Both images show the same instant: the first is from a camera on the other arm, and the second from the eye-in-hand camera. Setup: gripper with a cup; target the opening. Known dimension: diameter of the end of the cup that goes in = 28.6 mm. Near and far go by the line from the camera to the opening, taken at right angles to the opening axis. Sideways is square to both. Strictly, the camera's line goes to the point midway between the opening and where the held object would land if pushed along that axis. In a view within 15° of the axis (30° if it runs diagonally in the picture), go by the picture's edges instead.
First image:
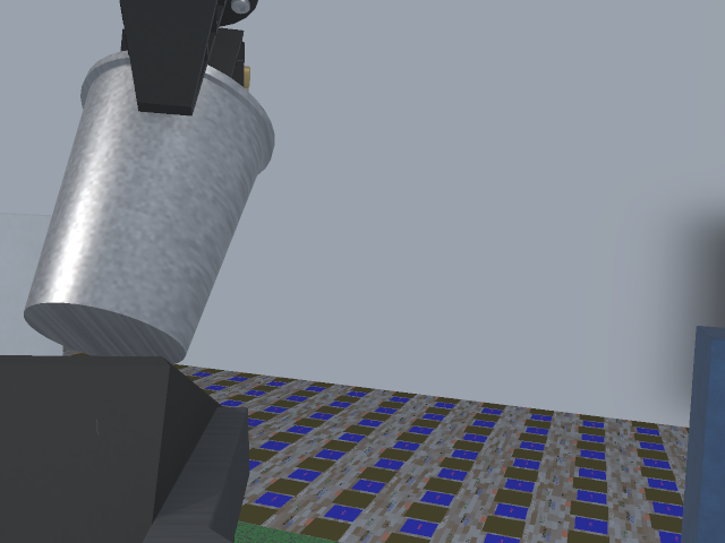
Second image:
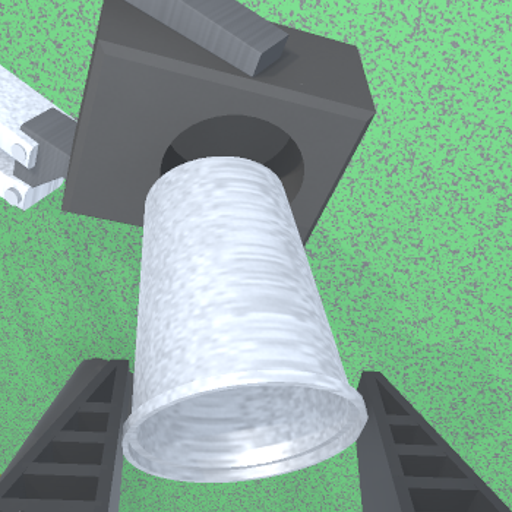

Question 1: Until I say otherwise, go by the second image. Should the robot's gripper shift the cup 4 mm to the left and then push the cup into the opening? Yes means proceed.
No. That move goes the wrong way. Tilt the cup's tail end 4.0 deg to the left and 9.5 deg toward the viewer, pivoting on its tip. Shift the cup 4 mm to the right. Then slide it straight in.

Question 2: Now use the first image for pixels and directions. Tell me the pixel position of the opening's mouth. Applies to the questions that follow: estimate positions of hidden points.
[102, 396]

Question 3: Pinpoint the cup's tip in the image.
[106, 337]

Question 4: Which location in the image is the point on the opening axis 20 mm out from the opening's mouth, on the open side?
[118, 292]

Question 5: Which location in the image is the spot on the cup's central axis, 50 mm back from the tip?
[180, 124]

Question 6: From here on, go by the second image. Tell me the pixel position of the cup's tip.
[215, 204]

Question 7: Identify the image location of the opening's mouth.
[232, 175]

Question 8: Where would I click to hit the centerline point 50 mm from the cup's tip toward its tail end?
[245, 435]

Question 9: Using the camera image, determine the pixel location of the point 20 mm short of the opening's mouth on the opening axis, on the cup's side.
[236, 239]

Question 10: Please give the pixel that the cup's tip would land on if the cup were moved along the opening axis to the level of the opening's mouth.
[214, 173]

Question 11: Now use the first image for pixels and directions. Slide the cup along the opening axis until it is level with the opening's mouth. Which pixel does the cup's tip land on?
[98, 392]

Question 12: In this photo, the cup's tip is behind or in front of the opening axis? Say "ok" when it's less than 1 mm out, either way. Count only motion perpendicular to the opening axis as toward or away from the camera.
In front

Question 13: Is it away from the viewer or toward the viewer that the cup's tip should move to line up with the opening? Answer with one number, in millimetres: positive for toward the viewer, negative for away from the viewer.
-4
